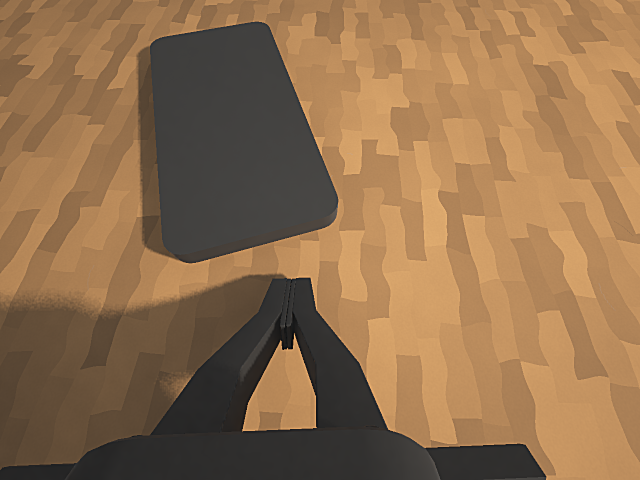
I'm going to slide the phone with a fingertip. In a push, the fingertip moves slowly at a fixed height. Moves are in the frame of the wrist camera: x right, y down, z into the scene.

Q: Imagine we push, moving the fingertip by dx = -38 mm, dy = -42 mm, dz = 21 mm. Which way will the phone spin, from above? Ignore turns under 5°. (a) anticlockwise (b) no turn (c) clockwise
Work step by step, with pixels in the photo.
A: The push goes from (292, 288) to (215, 192).
In the photo, it goes mostly up.
The center of mass is at (230, 116).
The push's line passes left of the center of mass.
Pushing up, left of the center of mass, turns it clockwise.
Answer: c
